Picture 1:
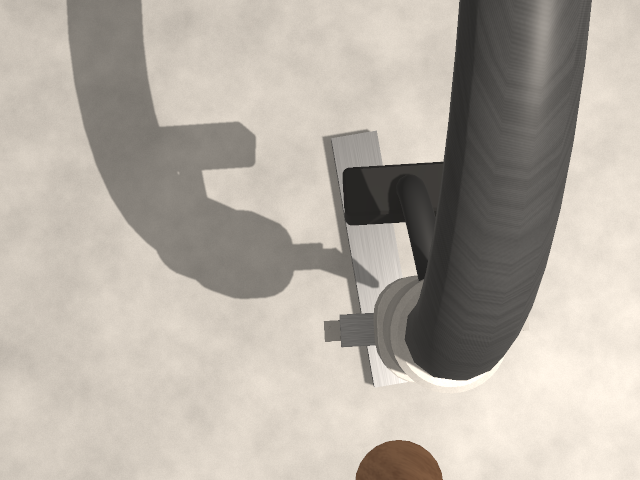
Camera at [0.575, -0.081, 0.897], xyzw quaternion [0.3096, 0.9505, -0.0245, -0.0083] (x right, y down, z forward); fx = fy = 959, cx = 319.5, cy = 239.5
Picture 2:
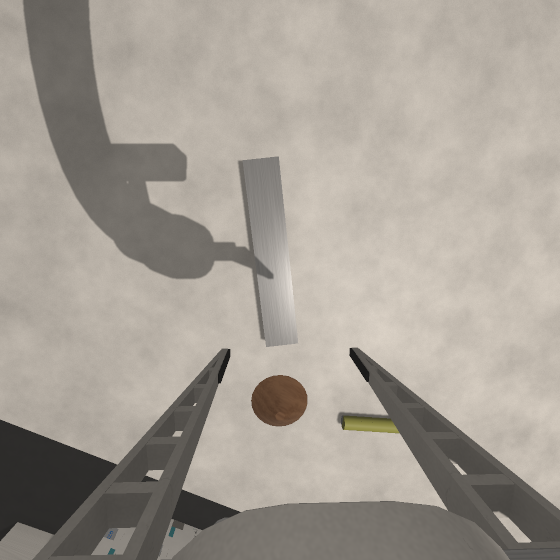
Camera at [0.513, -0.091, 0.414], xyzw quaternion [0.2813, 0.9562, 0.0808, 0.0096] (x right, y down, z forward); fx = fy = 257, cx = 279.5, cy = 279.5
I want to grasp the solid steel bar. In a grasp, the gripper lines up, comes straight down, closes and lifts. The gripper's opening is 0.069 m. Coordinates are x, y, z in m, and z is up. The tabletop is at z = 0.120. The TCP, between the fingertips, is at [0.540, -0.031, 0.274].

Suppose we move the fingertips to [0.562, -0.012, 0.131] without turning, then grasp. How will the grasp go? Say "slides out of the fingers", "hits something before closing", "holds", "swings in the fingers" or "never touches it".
swings in the fingers

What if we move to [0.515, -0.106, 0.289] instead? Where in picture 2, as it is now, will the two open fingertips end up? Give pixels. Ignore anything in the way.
[179, 212] and [326, 213]

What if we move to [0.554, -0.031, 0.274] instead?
[210, 365] and [328, 364]

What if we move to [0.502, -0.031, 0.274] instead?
[286, 317] and [406, 316]

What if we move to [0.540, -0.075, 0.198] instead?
[215, 271] and [297, 271]

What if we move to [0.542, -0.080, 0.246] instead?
[192, 276] and [298, 276]

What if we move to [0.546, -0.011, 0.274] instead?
[242, 385] and [358, 383]

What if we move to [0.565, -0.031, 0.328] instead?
[151, 450] and [334, 447]
